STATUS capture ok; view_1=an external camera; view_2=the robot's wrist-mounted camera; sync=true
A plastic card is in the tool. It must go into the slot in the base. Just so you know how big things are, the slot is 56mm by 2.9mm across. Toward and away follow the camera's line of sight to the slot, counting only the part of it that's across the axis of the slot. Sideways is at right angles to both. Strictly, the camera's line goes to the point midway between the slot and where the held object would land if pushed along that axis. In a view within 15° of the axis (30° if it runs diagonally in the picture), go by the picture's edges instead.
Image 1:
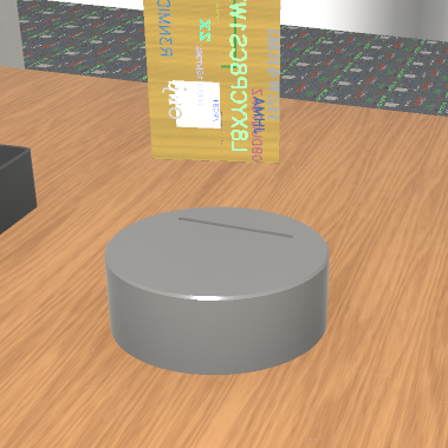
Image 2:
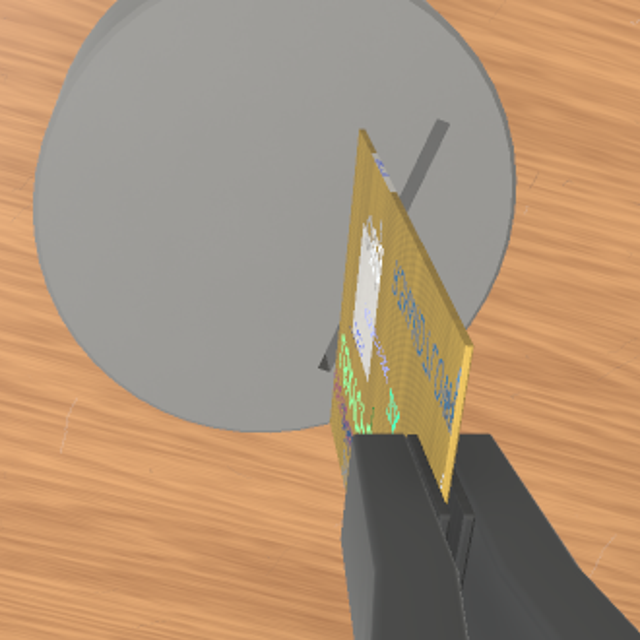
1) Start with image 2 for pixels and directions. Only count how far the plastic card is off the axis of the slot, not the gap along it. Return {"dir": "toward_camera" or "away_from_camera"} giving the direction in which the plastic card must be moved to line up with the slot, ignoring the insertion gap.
{"dir": "away_from_camera"}

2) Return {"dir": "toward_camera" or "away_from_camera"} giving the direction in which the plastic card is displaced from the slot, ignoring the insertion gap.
{"dir": "toward_camera"}

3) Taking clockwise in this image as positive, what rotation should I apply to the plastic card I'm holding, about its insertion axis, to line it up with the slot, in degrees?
+19°

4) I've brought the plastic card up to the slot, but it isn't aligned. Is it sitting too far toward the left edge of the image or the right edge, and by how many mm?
The left edge, 8 mm

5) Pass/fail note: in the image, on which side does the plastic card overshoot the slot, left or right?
Left

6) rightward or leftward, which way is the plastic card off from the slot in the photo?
leftward
